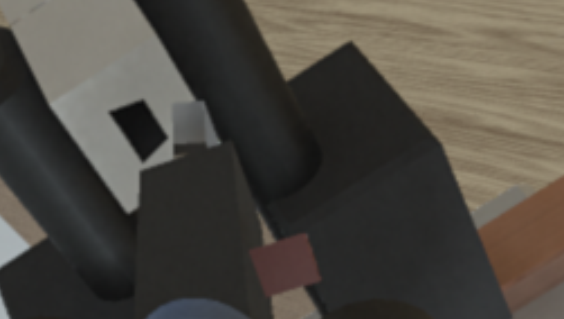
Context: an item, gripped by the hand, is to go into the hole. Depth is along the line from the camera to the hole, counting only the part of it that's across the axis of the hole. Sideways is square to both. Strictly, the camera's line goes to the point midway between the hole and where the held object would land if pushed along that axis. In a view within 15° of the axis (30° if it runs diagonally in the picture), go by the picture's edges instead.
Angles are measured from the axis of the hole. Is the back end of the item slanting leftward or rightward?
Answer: It slants leftward.
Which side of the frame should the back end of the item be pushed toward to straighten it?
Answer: Right
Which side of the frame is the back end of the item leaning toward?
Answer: Left
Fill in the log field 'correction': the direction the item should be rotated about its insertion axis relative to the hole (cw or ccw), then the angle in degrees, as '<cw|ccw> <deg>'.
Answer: ccw 9
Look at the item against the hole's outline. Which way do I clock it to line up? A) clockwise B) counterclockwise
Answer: B
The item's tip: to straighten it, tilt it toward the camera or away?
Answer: Toward, by 16°.
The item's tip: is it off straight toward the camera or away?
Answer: Away, by 16°.
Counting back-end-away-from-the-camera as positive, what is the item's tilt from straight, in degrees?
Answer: -16 degrees
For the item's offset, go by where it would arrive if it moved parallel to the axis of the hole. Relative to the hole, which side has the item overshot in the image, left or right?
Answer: Right
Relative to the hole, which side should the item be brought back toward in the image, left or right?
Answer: Left
